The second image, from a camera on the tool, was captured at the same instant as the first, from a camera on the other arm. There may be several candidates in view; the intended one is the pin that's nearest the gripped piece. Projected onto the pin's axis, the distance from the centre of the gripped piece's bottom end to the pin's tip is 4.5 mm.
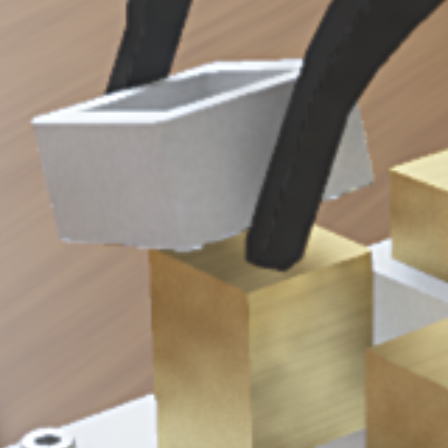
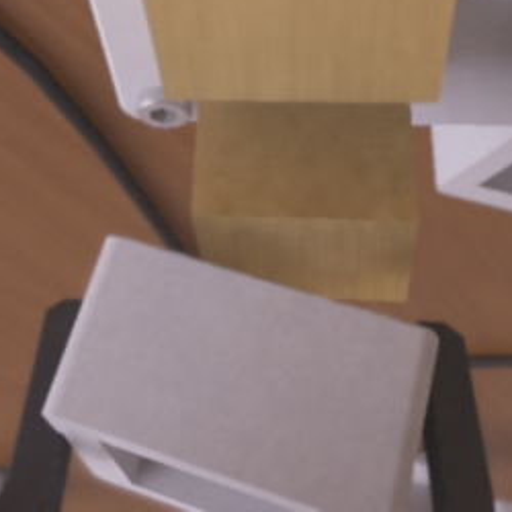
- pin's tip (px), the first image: (260, 248)
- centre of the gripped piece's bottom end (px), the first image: (215, 212)
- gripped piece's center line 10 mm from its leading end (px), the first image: (196, 124)
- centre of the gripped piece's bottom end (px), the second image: (272, 328)
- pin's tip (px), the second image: (304, 260)
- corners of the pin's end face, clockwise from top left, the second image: (191, 214), (419, 221), (405, 301), (209, 293)
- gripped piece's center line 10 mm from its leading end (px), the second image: (238, 451)
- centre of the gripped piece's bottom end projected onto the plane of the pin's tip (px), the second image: (272, 276)
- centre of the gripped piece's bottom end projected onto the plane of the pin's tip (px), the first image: (216, 249)
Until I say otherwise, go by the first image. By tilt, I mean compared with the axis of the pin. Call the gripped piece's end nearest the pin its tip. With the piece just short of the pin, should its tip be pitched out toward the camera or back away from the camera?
Back away from the camera
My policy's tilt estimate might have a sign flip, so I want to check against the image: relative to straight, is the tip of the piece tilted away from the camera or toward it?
The tip is tilted toward the camera.
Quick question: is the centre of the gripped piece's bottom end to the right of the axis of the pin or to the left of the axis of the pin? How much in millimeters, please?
4.8 mm left
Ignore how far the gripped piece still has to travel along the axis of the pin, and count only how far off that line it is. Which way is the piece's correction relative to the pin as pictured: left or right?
Right
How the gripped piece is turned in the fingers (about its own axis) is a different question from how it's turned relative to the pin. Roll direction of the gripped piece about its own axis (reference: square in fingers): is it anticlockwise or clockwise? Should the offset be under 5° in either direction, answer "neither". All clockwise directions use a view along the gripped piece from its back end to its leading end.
neither
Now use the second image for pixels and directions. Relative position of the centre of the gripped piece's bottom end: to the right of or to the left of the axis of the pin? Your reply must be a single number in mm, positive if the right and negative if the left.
-2.7
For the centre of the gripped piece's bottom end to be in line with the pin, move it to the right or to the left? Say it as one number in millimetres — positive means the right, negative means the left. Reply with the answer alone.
2.7
